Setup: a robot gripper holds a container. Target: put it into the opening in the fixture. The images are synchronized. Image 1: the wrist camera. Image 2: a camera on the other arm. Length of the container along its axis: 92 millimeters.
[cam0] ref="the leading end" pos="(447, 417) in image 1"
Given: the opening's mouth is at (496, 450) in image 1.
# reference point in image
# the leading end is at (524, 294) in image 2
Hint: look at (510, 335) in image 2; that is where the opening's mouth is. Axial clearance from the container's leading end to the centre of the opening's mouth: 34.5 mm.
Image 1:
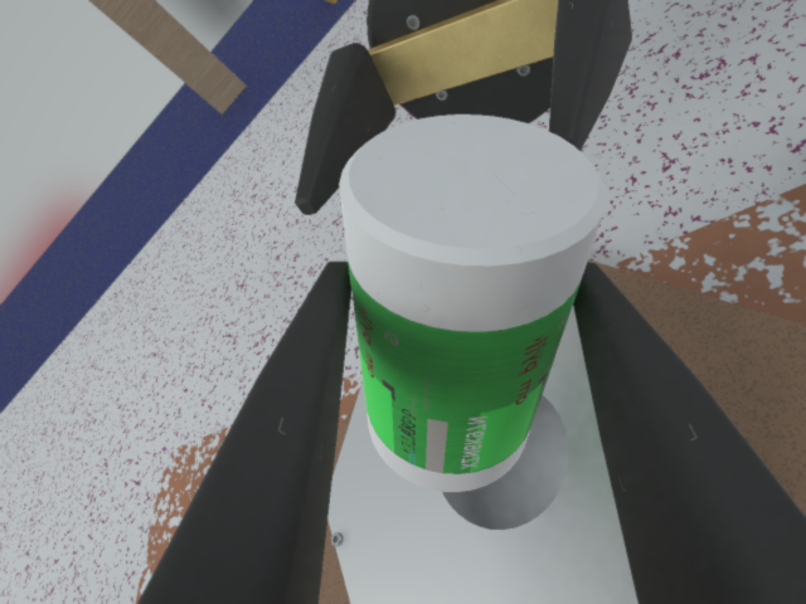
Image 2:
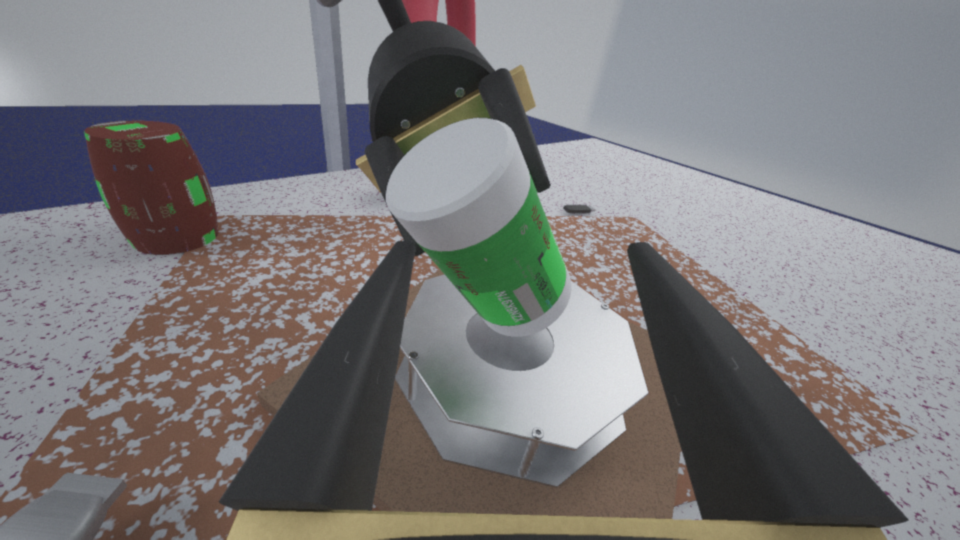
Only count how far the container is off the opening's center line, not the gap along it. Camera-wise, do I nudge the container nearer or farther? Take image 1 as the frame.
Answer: nearer

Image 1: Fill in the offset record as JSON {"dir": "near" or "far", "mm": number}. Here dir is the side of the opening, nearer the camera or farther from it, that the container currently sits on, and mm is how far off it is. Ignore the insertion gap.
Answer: {"dir": "far", "mm": 2.5}

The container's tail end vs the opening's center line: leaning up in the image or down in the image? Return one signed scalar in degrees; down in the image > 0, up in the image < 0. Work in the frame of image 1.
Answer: -29

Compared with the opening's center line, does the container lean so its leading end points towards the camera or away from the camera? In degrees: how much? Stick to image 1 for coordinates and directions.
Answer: Away, 23°
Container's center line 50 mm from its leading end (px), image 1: (457, 315)
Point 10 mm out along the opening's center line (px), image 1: (484, 444)
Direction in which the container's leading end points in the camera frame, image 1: [0.01, 0.70, 0.72]
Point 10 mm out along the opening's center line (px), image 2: (513, 323)
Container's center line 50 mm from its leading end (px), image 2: (489, 236)
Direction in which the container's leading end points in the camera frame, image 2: [0.40, 0.56, 0.72]
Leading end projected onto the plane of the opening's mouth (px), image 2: (512, 339)
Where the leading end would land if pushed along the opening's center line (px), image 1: (493, 442)

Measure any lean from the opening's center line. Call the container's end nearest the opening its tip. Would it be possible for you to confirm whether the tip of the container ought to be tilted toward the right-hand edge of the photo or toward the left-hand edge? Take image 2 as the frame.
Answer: It ought to be tilted toward the left-hand edge.
